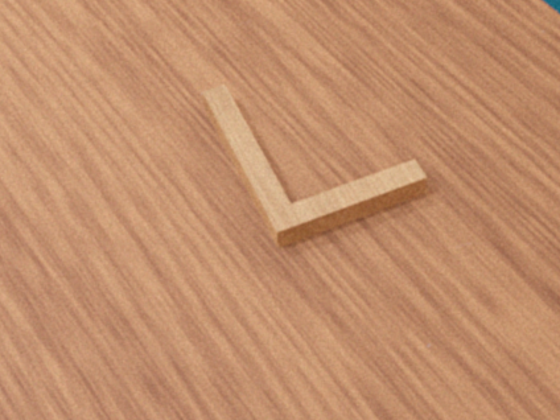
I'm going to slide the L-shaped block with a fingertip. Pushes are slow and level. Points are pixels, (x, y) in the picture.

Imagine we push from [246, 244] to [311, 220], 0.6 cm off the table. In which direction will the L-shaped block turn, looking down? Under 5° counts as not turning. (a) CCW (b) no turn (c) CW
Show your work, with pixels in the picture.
In the picture, it goes mostly right.
The center of mass is at [293, 176].
The push's line passes below the center of mass.
Pushing right, below the center of mass, turns it counterclockwise.
Answer: a
